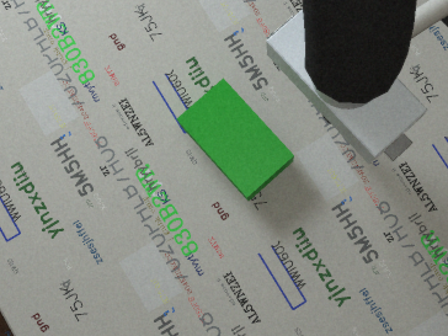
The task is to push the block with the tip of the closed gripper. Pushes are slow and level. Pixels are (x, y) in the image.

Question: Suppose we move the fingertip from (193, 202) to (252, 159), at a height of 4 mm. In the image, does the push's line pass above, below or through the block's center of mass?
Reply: Below it

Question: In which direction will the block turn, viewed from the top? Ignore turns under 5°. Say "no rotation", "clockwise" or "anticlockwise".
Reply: anticlockwise
